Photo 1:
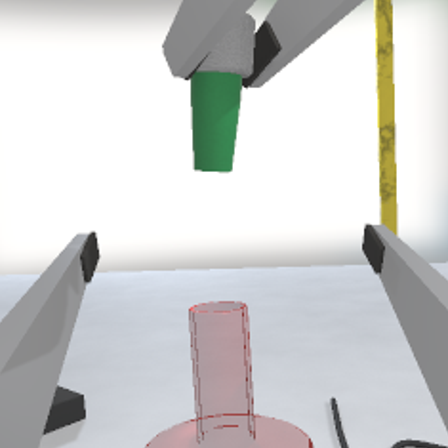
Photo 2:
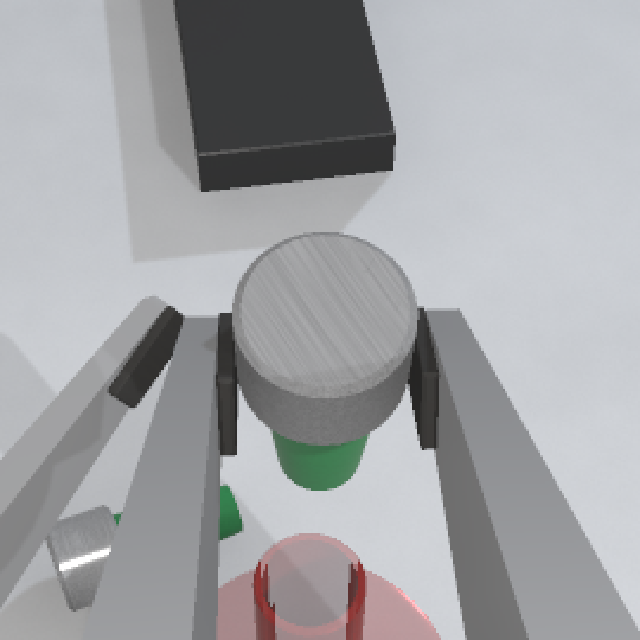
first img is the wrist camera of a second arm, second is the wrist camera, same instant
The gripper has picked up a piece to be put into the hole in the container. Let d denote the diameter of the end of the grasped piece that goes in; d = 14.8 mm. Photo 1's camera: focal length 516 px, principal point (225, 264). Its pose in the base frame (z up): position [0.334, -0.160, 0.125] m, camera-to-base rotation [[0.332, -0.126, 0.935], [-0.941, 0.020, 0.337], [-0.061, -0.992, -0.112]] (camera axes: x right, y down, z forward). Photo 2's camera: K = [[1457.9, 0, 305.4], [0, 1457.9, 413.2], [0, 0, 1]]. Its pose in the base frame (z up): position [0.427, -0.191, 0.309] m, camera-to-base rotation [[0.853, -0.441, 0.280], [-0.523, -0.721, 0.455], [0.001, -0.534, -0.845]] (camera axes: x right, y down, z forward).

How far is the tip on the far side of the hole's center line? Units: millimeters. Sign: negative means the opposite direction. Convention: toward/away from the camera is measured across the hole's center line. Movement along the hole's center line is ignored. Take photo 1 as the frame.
+0.5
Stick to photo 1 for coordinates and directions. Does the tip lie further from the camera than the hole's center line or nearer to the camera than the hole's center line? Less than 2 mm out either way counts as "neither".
neither
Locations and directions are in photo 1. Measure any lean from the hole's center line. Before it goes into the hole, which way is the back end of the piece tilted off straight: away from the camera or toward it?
The back end is tilted 7° toward the camera.
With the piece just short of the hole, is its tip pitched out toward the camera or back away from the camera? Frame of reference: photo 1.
Back away from the camera
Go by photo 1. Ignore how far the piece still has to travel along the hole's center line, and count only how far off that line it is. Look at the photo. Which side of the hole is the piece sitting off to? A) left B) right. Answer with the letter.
B
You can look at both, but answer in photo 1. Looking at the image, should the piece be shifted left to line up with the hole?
Yes
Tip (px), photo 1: (212, 170)
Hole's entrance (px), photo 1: (218, 306)
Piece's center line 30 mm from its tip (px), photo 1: (217, 65)
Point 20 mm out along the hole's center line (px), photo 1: (213, 242)
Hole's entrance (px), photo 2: (309, 582)
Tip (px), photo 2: (319, 451)
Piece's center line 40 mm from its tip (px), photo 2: (324, 322)
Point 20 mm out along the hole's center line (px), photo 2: (310, 524)
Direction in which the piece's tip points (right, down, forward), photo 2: [-0.01, 0.39, 0.92]
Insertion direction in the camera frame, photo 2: [0.00, 0.53, 0.85]
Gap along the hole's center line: 41.9 mm
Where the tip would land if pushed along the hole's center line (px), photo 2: (317, 583)
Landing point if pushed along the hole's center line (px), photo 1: (221, 306)
